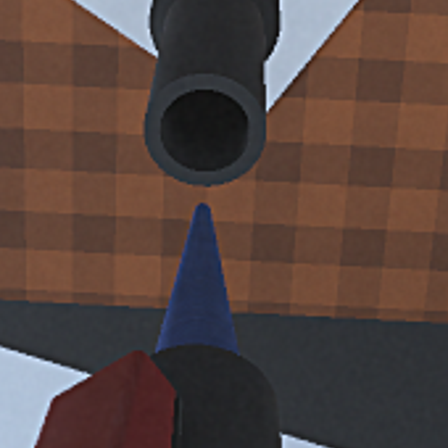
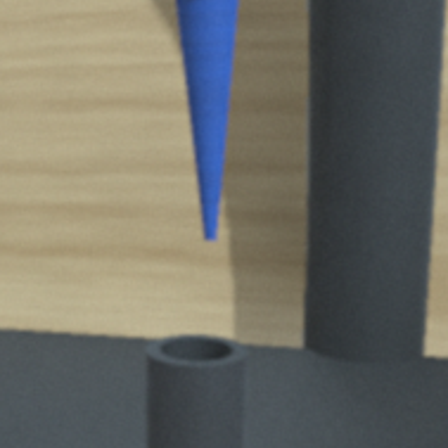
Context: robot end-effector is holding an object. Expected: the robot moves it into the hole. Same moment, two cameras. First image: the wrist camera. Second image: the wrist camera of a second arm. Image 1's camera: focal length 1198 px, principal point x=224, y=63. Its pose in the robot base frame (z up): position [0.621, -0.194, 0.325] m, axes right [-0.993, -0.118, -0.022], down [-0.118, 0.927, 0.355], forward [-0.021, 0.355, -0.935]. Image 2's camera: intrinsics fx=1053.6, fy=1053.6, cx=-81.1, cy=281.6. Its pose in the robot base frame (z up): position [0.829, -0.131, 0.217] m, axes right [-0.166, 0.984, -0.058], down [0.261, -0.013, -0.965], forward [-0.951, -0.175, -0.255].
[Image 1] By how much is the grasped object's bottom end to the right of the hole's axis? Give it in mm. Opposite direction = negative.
0.7
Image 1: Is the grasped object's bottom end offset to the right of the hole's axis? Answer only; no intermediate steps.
Yes
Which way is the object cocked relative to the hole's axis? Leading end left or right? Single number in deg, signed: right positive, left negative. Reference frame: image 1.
-1
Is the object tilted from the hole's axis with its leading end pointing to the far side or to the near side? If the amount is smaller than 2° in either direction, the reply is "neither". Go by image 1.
neither
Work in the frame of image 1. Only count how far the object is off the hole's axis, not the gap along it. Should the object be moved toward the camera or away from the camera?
toward the camera
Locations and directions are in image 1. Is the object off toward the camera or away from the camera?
away from the camera
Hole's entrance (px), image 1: x=204, y=131
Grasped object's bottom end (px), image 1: x=202, y=210
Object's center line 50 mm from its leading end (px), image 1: x=194, y=419
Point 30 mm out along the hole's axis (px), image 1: x=197, y=217
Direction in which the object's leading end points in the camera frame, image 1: [0.00, -0.33, 0.94]
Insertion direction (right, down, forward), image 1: [0.02, -0.36, 0.93]
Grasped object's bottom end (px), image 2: x=210, y=239
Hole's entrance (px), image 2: x=196, y=349
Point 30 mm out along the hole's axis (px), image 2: x=197, y=205
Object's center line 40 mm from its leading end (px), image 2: x=207, y=34
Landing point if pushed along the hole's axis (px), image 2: x=208, y=348
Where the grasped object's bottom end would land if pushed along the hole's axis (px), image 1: x=208, y=146
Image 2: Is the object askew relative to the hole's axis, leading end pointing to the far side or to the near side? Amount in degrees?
Near side, 1°
